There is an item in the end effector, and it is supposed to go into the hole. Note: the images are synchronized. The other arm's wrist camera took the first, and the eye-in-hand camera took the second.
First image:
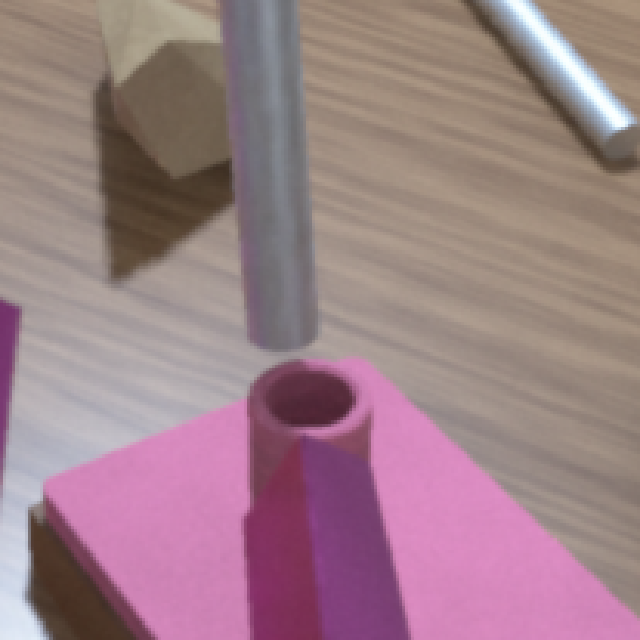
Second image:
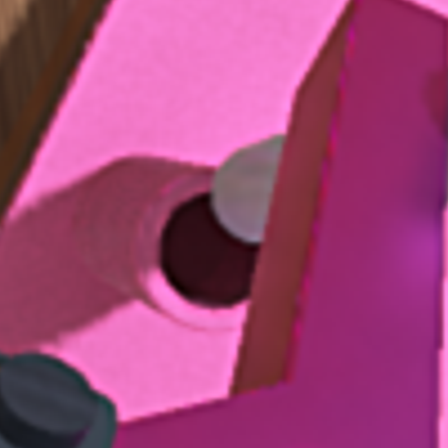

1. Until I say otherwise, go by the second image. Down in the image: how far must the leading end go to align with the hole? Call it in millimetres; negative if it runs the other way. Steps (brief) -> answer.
Leading end at (259, 192), hole at (218, 250)
Gap along the axis ≈ 5.1 mm
Pushed straight in, it lands at (248, 190)
Its miss has a component of 60.1 px up in the image
Scale that way ≈ 11.99 px/mm
Offset = 60.1 / 11.99 = 5.0 mm
So: 5.0
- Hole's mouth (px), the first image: (310, 395)
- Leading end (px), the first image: (283, 332)
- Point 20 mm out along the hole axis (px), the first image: (310, 249)
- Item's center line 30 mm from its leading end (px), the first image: (264, 89)
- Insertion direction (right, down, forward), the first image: [0.06, 0.81, 0.58]
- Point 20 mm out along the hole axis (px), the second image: (262, 267)
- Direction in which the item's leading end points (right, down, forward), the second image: [-0.31, 0.19, 0.93]
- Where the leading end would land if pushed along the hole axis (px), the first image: (284, 367)
